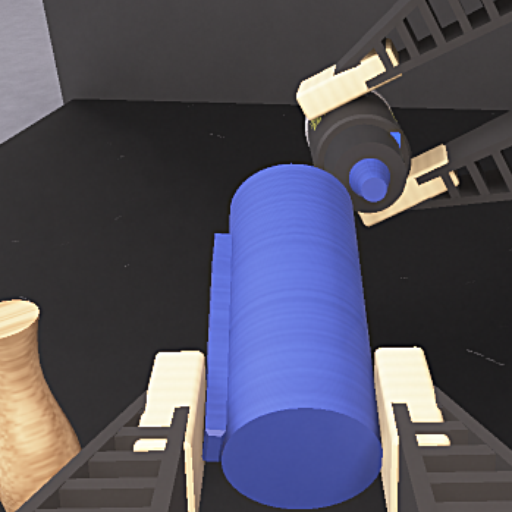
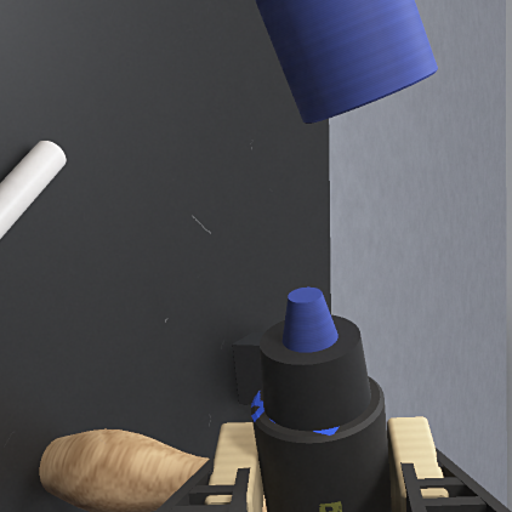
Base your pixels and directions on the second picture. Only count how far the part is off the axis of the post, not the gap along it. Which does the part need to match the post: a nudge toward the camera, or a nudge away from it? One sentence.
It needs a nudge toward the camera.
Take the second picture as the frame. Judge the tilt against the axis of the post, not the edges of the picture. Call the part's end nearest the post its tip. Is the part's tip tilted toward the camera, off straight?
Yes.
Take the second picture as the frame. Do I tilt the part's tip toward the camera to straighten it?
No.
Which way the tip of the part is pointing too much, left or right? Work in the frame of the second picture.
It points too much to the right.
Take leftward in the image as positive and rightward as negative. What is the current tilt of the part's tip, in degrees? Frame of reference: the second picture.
-16°
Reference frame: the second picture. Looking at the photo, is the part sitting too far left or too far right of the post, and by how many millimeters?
Too far right, 11 mm
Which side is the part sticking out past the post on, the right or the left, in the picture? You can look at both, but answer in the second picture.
right
